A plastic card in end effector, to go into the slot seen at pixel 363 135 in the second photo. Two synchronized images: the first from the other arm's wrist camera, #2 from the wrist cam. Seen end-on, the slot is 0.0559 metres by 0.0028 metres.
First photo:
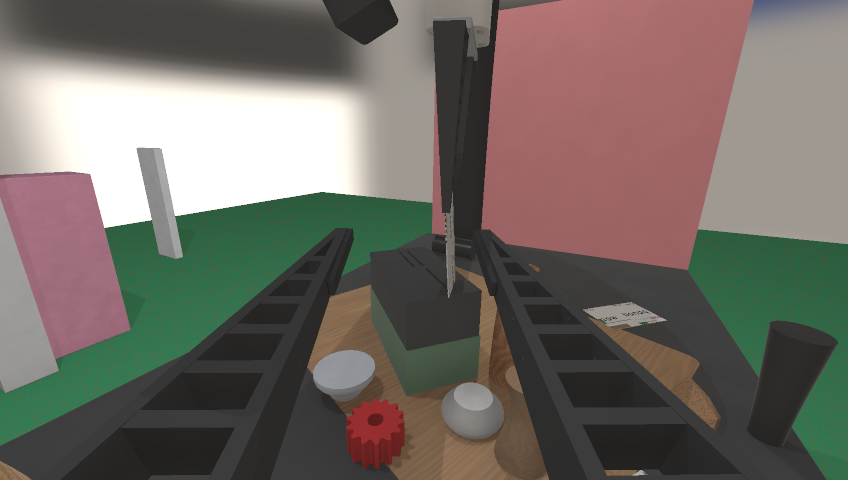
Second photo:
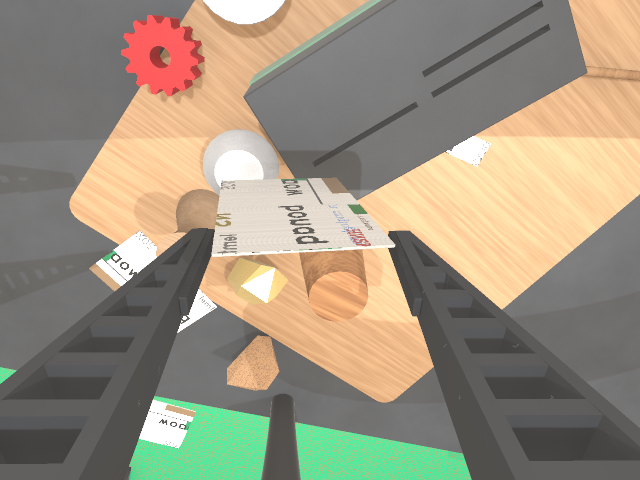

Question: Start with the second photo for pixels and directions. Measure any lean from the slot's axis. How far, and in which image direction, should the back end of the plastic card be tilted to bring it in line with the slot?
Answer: 7.5° to the left
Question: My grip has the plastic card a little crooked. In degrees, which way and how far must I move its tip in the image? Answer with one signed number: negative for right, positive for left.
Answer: -7.5°
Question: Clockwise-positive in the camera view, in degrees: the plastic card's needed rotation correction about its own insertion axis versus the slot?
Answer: -31.6°
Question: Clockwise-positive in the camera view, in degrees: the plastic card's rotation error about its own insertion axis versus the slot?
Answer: 31.6°
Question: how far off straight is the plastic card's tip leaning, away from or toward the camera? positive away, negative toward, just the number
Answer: +3.0°
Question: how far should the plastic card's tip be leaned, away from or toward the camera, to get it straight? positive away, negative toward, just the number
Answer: -3.0°
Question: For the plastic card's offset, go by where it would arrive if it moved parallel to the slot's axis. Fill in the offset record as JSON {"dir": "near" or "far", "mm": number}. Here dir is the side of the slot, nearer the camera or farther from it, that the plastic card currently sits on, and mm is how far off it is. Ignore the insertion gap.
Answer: {"dir": "far", "mm": 8.9}
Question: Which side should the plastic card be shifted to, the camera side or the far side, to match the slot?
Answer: The camera side, 8.9 mm.
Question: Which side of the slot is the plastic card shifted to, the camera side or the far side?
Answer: The far side, 8.9 mm.
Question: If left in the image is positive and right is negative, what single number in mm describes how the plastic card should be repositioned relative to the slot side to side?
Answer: -43.2 mm
